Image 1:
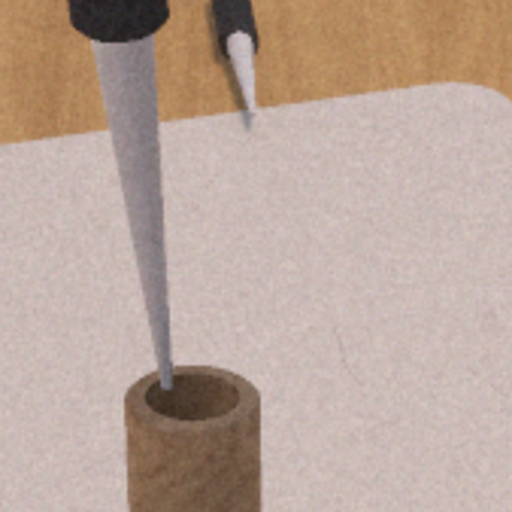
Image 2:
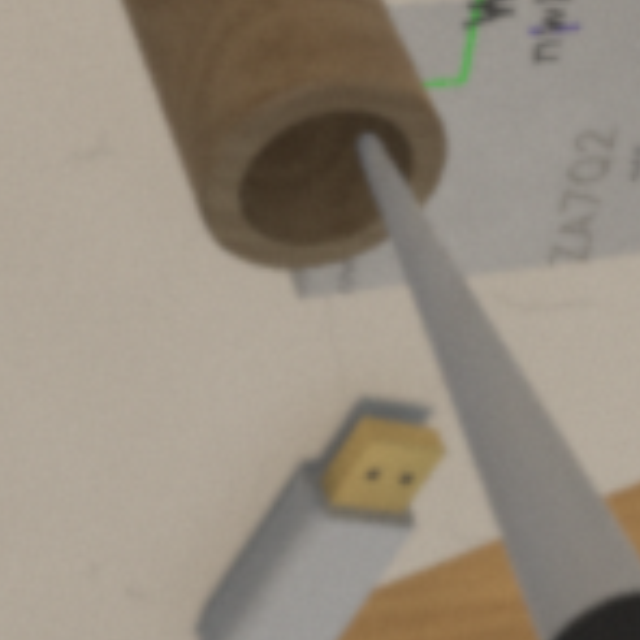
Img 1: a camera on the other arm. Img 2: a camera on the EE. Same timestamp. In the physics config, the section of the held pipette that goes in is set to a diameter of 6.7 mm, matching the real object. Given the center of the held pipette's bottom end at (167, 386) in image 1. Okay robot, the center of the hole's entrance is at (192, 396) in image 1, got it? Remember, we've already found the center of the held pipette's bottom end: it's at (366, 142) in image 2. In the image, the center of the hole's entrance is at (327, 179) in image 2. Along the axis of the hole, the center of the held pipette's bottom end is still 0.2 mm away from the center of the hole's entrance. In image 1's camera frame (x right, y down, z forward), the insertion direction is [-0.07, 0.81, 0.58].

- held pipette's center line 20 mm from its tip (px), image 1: (147, 227)
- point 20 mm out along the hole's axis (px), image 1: (189, 235)
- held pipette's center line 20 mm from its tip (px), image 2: (470, 352)
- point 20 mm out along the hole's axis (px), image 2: (426, 413)
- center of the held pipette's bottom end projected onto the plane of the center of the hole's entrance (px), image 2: (365, 140)
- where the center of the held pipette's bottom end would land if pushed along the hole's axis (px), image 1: (167, 388)

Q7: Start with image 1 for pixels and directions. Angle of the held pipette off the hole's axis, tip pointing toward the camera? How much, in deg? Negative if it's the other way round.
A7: -1

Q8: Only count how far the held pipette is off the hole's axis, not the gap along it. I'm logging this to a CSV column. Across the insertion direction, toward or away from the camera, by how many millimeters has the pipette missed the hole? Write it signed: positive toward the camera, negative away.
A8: -2

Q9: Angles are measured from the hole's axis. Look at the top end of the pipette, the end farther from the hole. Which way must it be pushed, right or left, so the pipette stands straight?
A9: Right

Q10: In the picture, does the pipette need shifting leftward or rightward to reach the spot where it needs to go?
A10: It needs shifting rightward.

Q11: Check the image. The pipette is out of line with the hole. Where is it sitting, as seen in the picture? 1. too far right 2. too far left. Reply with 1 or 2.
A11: 2
